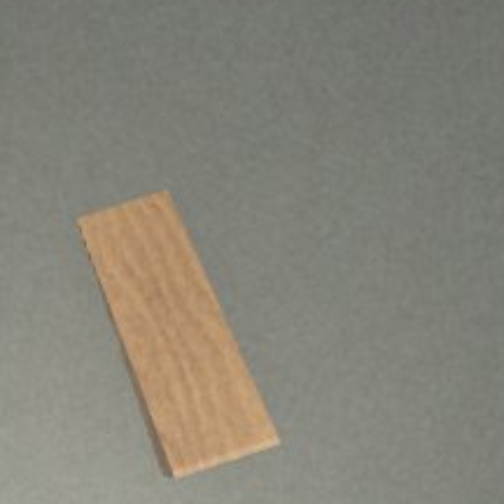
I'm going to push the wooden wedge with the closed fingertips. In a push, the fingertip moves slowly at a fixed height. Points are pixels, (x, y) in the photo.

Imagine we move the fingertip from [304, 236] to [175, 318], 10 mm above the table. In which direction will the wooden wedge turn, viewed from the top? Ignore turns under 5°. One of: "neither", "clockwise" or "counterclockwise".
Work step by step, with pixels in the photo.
In the photo, it goes mostly left.
The center of mass is at [180, 362].
The push's line passes above the center of mass.
Pushing left, above the center of mass, turns it counterclockwise.
Answer: counterclockwise
